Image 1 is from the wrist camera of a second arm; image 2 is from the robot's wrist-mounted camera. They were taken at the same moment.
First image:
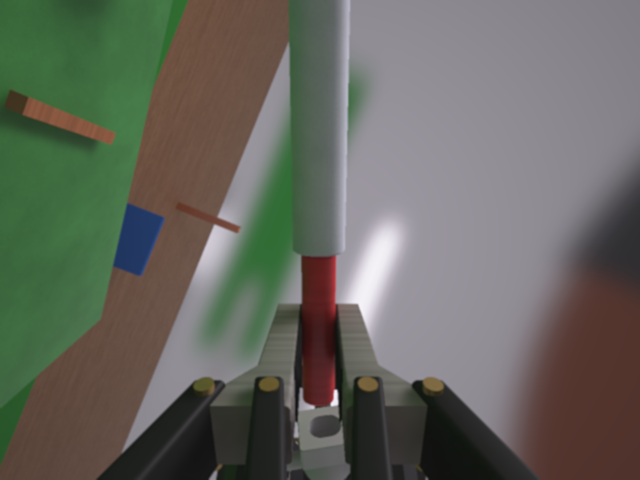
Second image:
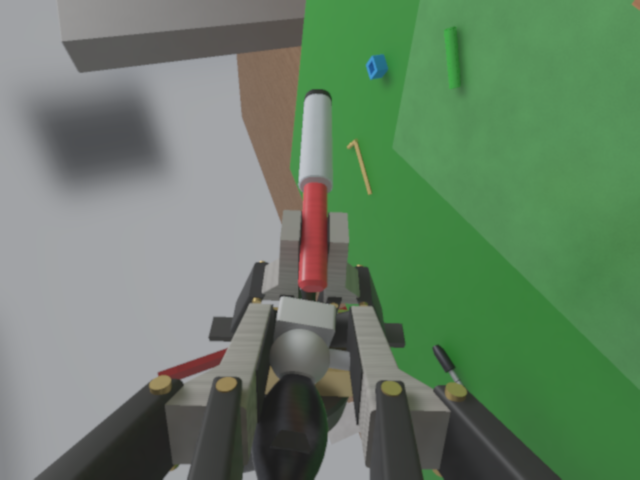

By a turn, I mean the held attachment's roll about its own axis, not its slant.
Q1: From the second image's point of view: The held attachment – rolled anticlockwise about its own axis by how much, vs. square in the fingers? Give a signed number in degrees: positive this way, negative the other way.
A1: -8
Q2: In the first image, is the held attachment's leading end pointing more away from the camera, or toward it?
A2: Toward
